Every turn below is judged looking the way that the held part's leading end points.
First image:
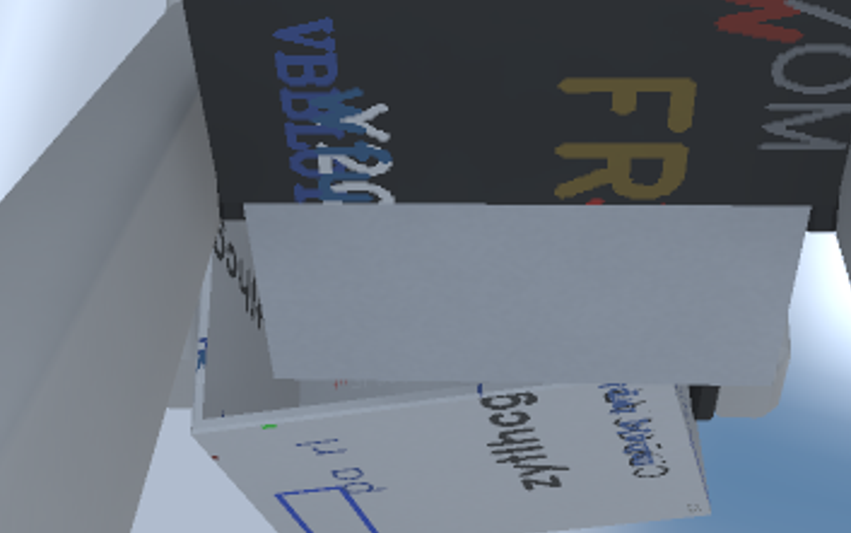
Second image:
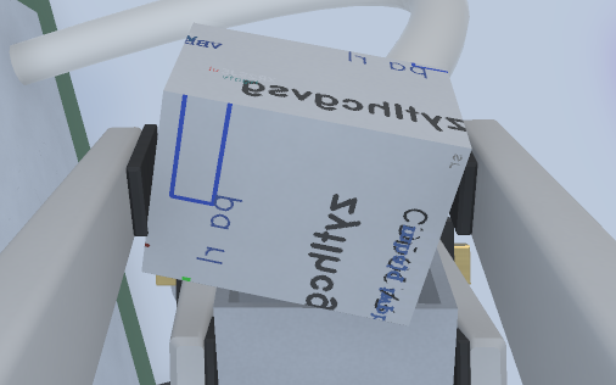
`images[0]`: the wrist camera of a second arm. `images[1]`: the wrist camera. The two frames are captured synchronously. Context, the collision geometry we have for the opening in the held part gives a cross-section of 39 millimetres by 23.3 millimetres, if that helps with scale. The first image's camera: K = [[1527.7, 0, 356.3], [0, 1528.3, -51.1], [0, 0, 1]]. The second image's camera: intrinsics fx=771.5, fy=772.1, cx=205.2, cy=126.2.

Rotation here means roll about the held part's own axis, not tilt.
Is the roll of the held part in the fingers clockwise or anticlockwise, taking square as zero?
Clockwise
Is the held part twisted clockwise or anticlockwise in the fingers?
Clockwise
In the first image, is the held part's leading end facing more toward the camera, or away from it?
Toward
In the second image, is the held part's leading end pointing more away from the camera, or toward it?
Away
